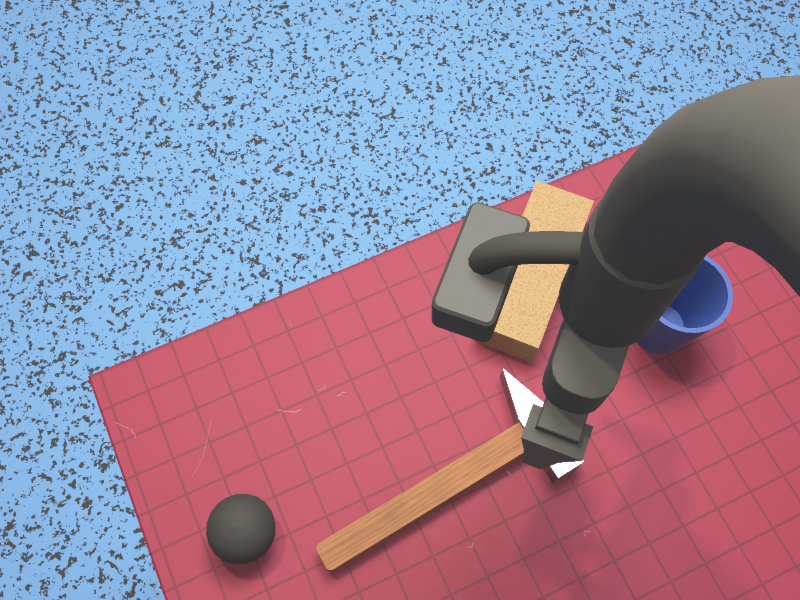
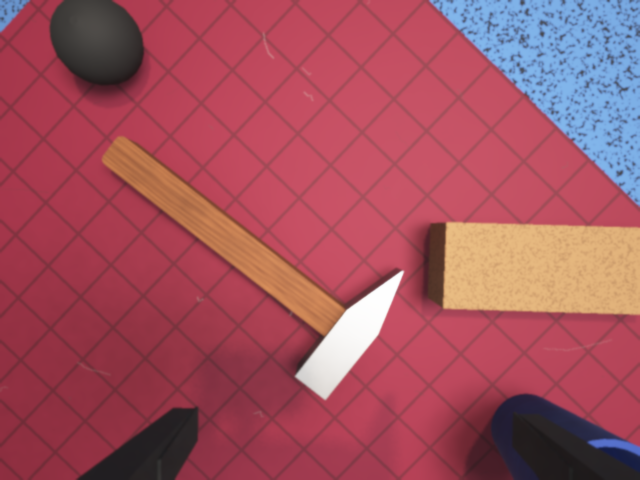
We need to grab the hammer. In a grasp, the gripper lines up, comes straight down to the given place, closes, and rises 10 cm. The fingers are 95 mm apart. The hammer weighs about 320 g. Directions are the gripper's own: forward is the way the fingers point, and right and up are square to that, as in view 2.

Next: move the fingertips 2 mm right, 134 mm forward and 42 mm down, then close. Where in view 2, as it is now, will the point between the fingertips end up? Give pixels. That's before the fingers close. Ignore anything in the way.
[340, 387]

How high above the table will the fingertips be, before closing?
7 mm

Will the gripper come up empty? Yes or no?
Yes

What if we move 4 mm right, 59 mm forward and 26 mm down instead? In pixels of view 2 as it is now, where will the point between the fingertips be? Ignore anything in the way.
[353, 419]

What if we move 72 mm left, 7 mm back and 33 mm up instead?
[106, 320]

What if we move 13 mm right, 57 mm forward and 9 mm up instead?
[375, 344]
